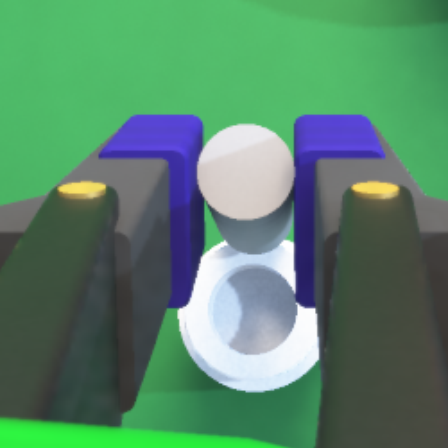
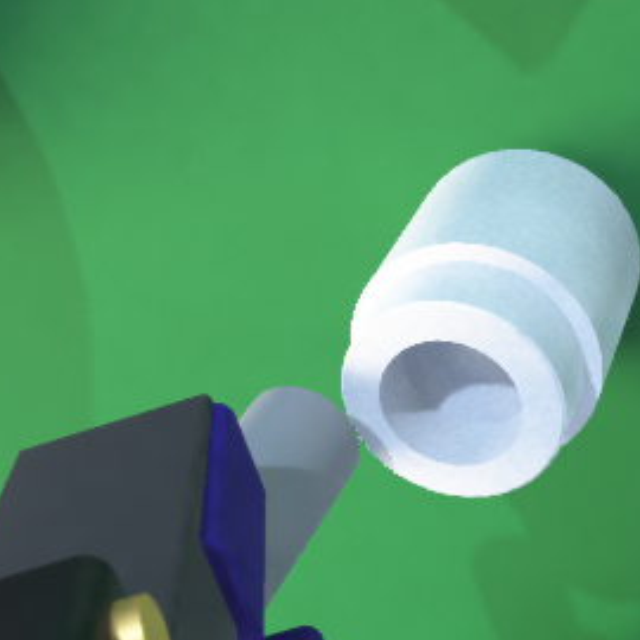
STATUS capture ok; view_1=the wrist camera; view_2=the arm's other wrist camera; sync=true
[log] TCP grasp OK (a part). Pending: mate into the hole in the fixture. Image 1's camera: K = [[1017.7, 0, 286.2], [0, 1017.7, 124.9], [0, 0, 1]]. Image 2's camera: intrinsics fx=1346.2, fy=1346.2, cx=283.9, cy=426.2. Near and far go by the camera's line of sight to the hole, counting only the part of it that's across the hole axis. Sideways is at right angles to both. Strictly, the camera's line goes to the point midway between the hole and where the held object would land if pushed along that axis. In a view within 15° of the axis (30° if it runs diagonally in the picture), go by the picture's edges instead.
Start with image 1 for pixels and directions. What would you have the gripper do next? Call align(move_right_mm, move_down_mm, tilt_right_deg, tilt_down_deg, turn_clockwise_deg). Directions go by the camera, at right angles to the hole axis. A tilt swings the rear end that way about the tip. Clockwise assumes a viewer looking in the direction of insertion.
align(-0.6, 15.7, -2, 1, 0)
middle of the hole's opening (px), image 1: (252, 309)
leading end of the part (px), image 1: (254, 216)
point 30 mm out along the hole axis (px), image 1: (239, 299)
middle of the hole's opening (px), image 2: (449, 405)
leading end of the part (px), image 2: (301, 439)
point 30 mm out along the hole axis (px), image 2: (358, 585)
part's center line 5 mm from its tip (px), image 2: (283, 464)
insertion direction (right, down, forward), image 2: [0.36, -0.55, 0.75]
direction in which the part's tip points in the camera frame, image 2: [0.39, -0.52, 0.76]
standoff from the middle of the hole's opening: 5.0 mm
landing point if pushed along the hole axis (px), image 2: (317, 414)
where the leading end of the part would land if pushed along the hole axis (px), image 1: (256, 220)
